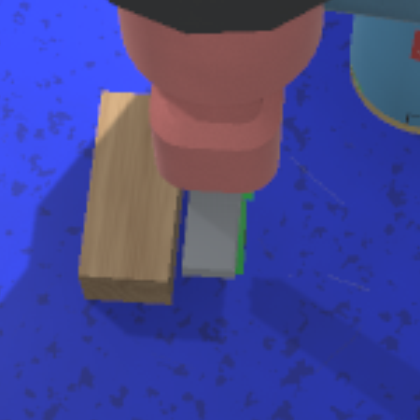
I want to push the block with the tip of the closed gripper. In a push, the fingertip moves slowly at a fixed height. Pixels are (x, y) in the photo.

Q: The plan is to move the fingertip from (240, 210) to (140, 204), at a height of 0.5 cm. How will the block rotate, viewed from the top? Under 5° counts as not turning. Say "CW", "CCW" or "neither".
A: neither
